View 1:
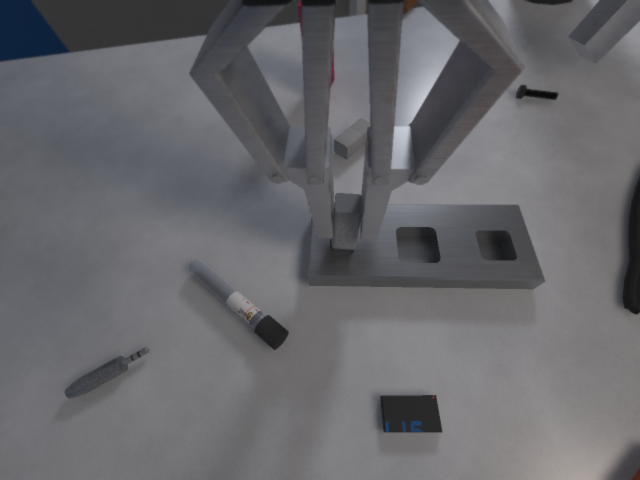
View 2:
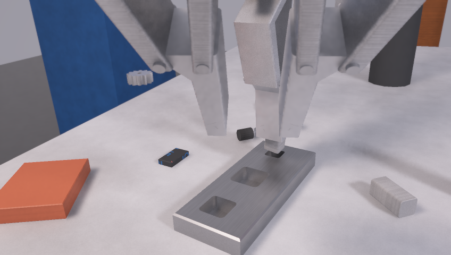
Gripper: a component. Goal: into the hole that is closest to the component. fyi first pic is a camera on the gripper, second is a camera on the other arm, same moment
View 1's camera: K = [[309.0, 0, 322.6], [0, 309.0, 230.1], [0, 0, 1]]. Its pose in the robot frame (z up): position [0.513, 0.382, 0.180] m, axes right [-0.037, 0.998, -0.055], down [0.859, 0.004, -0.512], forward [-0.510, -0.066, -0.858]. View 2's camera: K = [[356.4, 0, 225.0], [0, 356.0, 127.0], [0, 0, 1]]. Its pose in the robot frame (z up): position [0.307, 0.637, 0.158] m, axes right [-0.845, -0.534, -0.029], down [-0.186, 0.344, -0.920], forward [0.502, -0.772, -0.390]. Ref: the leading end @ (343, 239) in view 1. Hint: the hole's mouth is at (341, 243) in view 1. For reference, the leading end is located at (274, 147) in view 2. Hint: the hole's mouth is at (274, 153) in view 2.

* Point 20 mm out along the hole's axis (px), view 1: (341, 226)
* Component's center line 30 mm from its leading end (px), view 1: (348, 204)
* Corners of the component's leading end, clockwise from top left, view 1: (332, 229), (355, 231), (355, 250), (331, 248)
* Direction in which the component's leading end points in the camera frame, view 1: [-0.03, 0.62, 0.78]
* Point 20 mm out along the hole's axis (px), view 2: (275, 132)
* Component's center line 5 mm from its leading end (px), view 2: (274, 142)
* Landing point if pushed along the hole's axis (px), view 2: (274, 153)
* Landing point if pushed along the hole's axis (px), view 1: (343, 244)

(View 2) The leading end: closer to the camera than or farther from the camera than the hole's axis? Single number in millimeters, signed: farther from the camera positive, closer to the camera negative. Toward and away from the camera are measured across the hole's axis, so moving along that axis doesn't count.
-0.8

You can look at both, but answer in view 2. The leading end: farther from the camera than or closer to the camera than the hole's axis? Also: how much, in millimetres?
Closer, 0.8 mm

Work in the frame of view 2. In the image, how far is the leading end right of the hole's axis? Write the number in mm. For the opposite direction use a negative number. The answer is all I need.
-0.6
